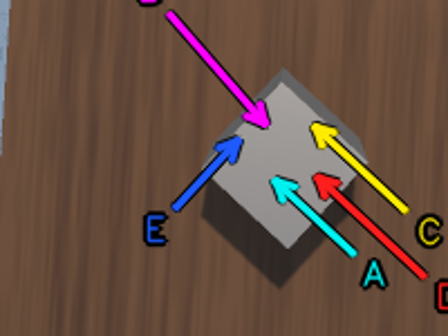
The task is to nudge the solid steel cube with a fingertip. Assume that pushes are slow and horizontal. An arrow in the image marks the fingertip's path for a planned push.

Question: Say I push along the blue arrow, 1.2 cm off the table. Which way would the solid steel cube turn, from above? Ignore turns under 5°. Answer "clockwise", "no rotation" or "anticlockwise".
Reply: clockwise
